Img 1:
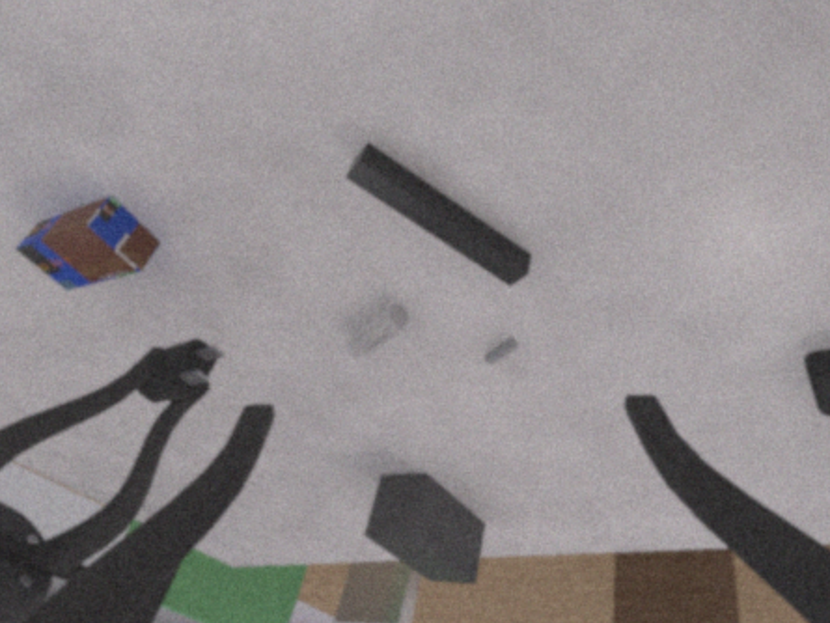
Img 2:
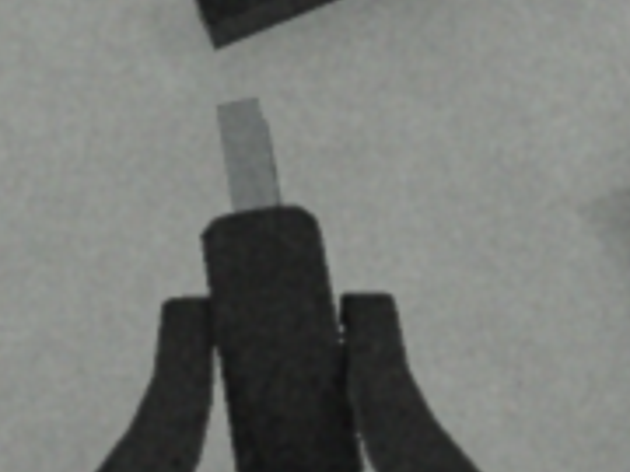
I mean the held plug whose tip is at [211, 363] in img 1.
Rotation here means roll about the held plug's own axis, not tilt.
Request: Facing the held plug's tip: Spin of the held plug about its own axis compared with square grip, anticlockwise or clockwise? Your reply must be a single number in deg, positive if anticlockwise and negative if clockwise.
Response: -5
